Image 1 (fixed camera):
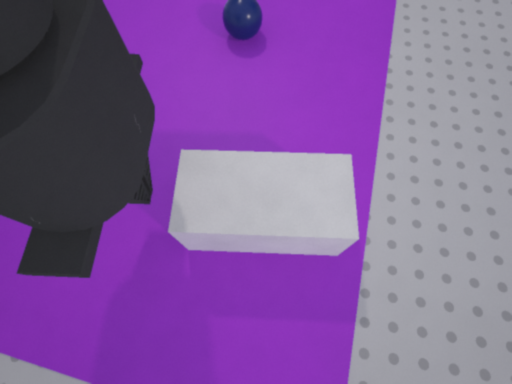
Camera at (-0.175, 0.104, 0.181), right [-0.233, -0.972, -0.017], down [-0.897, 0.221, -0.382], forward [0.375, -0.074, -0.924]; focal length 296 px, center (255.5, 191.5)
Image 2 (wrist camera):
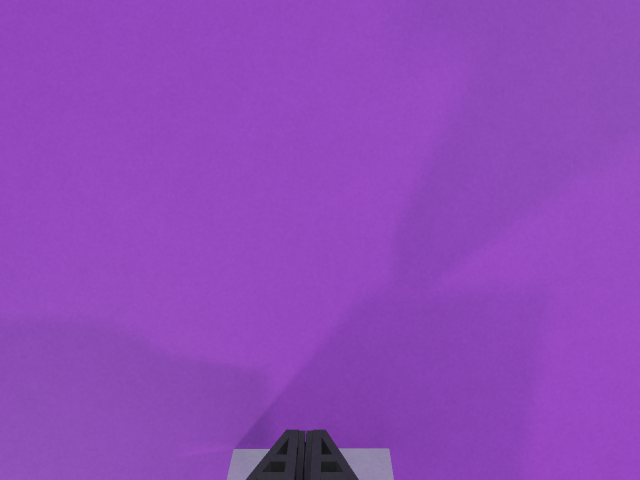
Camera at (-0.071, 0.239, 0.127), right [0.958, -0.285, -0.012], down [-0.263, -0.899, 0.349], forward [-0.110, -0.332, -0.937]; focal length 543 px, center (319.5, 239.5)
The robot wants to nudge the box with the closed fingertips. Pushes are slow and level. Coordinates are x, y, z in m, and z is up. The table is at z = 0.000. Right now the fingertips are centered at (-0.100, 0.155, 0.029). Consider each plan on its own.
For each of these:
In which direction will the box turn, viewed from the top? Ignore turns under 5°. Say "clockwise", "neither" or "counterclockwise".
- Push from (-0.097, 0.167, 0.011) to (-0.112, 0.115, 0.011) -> neither
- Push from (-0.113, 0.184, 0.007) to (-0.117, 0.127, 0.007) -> neither
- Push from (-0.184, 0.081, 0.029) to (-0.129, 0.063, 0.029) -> counterclockwise
